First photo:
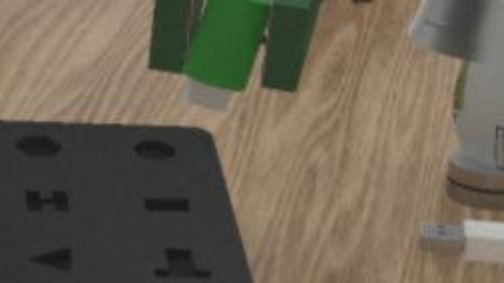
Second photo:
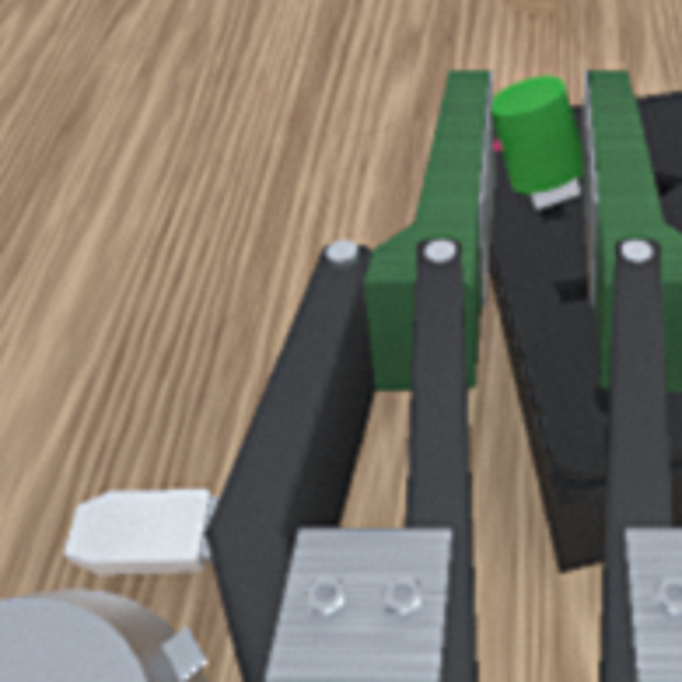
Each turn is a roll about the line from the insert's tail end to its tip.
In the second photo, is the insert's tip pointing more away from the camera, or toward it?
Away
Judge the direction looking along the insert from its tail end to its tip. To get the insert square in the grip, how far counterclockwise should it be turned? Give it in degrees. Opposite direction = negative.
-15
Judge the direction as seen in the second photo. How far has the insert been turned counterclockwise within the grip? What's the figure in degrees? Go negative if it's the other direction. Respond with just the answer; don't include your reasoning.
15
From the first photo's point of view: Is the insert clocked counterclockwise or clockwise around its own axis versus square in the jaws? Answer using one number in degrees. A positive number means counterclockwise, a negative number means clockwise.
15
